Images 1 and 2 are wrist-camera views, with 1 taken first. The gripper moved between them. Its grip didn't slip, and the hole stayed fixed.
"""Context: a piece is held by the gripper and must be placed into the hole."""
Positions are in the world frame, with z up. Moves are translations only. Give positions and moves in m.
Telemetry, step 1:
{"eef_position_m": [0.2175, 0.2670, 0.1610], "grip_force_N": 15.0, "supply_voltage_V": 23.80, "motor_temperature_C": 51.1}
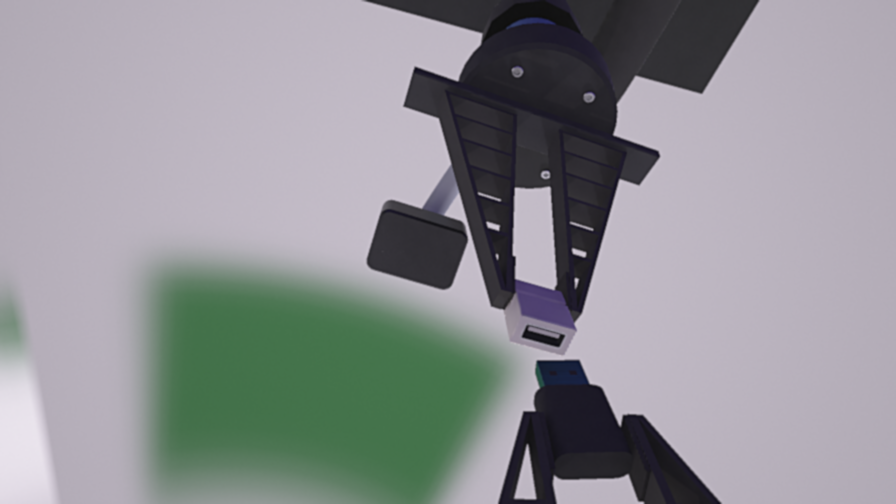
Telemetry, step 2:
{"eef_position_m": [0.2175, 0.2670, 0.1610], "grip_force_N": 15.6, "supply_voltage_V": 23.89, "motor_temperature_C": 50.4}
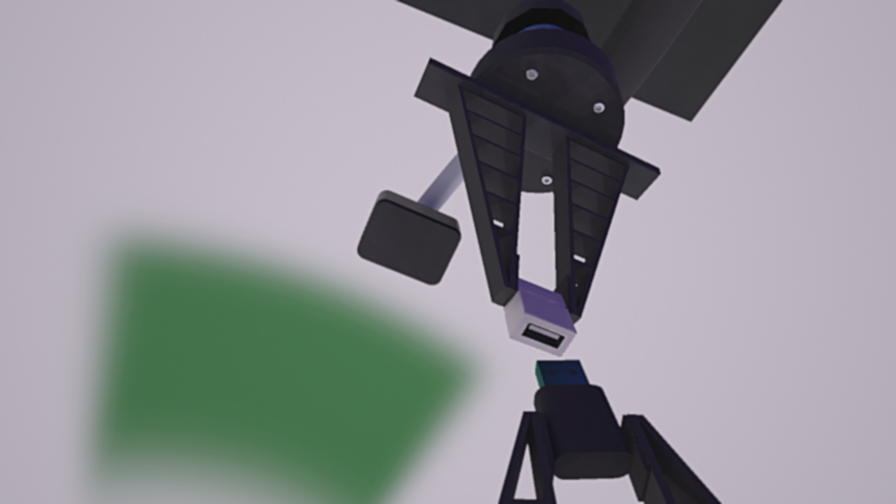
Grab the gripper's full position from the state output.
[0.2175, 0.2670, 0.1610]

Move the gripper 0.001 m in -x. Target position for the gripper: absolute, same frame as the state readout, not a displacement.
[0.2165, 0.2670, 0.1610]
